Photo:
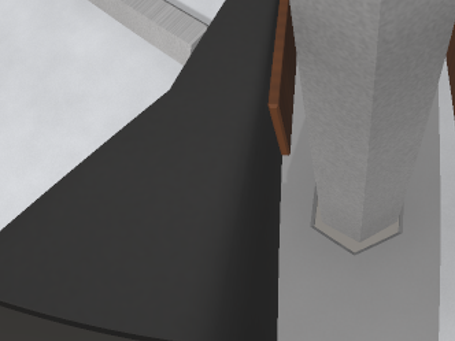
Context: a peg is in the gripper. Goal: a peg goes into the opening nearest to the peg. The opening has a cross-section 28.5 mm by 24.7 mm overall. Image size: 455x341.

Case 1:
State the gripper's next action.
Twist the peg 4 degrees clockwise, as seen from its top. Then slide it straight in.
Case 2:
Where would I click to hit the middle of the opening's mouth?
(358, 205)
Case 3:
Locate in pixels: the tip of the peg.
(359, 203)
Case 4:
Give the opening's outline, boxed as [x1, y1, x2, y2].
[314, 164, 400, 249]
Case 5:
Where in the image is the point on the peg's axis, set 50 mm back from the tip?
(364, 124)
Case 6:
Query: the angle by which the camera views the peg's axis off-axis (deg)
19 degrees
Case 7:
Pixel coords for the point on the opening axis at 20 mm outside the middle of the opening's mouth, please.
(359, 181)
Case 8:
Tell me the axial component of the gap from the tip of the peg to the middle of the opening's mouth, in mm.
2.1 mm
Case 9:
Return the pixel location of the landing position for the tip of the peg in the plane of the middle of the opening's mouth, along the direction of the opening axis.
(359, 205)
